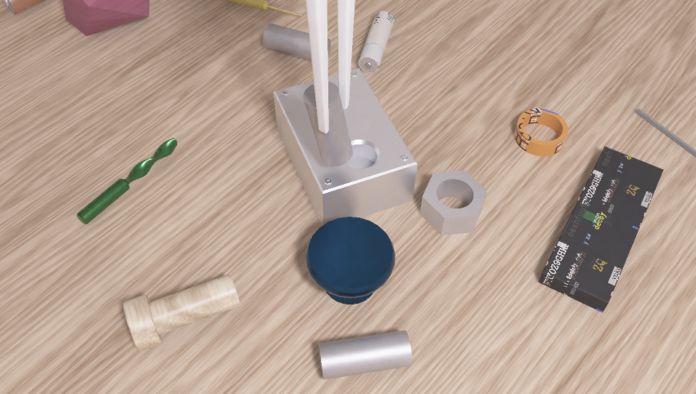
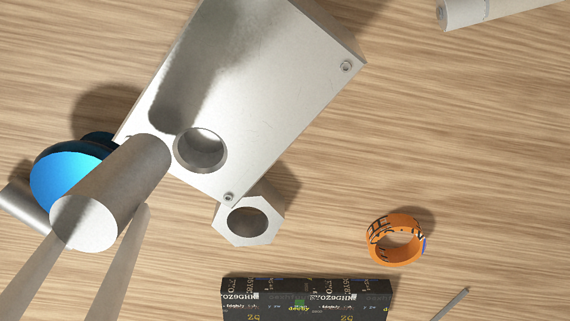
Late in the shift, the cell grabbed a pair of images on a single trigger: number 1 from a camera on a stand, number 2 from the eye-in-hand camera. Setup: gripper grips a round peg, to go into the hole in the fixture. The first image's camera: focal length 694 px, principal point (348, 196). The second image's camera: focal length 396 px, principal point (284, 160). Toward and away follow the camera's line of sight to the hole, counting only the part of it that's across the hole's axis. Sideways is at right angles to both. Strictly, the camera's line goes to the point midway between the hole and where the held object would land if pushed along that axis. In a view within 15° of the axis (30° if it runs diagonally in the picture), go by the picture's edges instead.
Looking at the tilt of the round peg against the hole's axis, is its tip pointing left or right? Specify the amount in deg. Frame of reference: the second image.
7° right

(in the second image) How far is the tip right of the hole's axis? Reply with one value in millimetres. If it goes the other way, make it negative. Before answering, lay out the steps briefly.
Tip at (147, 156), hole at (200, 151)
Gap along the axis ≈ 12.5 mm
Pushed straight in, it lands at (156, 138)
Its miss has a component of 44.9 px left
Scale that way ≈ 2.7 px/mm
Offset = 44.9 / 2.7 = 16.6 mm
So: -16.6

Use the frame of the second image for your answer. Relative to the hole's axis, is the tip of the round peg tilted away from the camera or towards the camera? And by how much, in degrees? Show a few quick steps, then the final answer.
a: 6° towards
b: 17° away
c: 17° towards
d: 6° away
If it were straight, the round peg would be seen about 38° from end-on
It's seen about 32° from end-on
Its tail end leans 38 - 32 = 6° towards the camera, so its tip points away from the camera
So: d
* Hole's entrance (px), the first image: (360, 154)
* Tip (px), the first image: (336, 153)
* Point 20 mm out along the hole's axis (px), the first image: (361, 129)
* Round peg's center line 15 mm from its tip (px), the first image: (331, 134)
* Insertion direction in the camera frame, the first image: [-0.01, 0.61, 0.80]
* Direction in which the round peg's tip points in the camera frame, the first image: [0.16, 0.62, 0.77]
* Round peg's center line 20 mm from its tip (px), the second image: (123, 182)
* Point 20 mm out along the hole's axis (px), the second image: (189, 182)
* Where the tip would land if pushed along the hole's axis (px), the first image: (336, 168)
